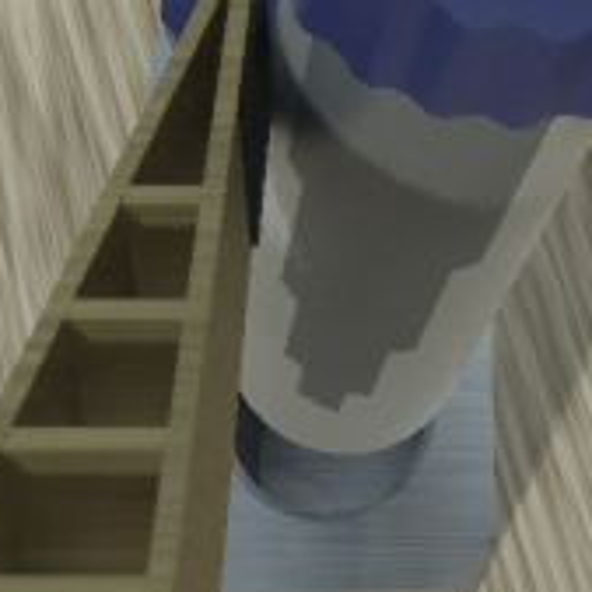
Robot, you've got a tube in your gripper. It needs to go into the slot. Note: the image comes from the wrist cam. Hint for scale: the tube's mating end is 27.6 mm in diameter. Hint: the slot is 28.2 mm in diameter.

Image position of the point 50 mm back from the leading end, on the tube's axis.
(398, 180)
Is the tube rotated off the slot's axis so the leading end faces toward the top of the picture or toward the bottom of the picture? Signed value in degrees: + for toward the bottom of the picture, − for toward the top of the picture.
4
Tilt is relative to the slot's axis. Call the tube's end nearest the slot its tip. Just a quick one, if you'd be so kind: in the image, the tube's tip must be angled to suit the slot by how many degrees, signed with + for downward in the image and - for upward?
-4°
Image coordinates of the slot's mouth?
(326, 404)
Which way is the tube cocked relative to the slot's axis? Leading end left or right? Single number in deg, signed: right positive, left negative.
-8
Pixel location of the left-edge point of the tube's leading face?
(236, 327)
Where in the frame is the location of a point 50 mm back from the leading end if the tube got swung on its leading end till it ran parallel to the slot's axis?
(320, 219)
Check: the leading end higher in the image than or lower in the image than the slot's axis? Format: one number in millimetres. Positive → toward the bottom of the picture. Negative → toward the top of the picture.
1
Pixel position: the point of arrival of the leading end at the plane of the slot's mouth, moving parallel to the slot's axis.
(363, 412)
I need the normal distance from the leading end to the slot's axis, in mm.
5 mm
